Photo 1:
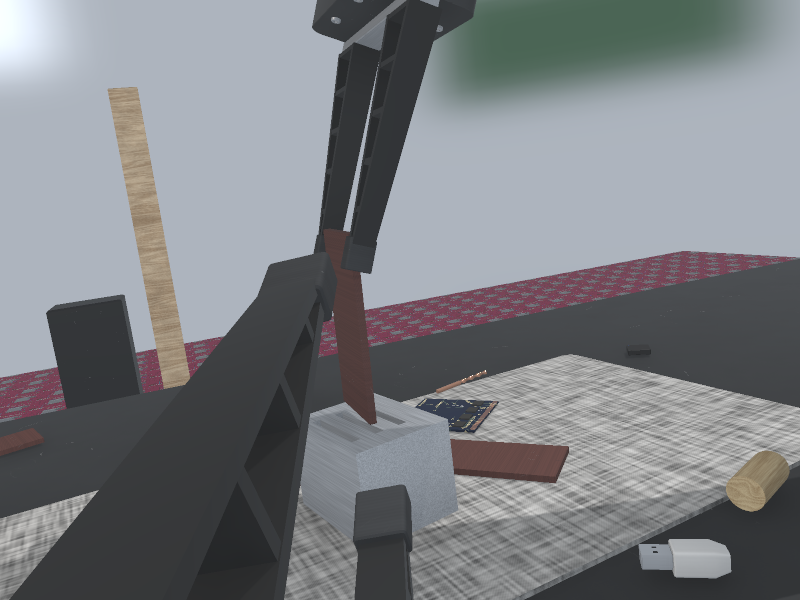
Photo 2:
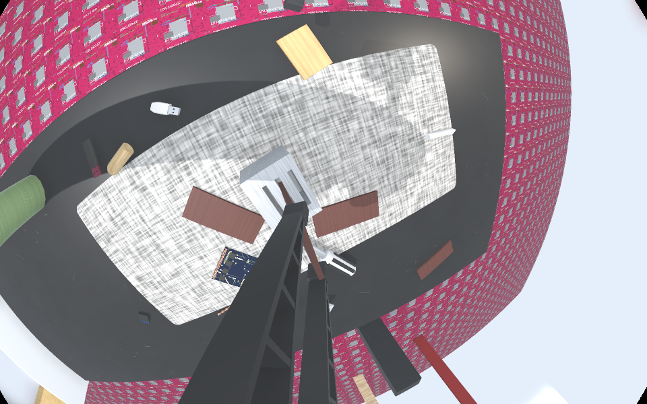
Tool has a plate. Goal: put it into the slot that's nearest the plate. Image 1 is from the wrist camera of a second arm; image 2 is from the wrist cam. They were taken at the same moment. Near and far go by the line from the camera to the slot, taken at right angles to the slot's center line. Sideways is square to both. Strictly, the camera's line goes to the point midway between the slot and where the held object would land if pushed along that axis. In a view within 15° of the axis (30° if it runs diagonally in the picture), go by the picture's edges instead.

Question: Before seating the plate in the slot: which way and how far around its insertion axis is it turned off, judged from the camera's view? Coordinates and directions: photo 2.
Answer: clockwise 12°

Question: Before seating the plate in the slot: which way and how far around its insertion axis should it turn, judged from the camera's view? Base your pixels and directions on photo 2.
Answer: counterclockwise 12°

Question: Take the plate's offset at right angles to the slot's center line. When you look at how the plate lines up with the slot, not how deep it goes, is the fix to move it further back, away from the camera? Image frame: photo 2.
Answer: No

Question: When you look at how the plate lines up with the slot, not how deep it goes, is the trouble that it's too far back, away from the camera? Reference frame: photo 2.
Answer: Yes

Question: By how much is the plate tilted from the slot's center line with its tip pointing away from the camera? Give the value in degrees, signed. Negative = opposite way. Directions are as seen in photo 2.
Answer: 3

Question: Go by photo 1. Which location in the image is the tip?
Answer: [359, 411]

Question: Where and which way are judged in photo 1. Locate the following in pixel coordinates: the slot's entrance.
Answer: [358, 422]

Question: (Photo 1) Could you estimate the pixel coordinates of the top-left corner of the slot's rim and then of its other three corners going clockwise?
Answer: [334, 414], [342, 412], [383, 430], [375, 433]

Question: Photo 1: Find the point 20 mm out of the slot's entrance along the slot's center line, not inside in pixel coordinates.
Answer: [353, 386]

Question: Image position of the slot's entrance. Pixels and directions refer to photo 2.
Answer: [287, 195]

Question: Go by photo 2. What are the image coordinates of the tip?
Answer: [286, 200]

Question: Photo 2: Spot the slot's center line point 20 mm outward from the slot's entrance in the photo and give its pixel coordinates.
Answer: [291, 203]

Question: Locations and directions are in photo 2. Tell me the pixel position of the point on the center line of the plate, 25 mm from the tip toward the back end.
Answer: [291, 210]

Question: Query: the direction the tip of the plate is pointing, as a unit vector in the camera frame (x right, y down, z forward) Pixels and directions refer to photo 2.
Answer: [-0.30, -0.35, 0.89]

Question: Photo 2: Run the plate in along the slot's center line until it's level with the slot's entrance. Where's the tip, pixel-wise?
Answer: [285, 199]

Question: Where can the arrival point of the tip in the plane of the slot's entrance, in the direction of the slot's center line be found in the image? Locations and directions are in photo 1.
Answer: [360, 419]
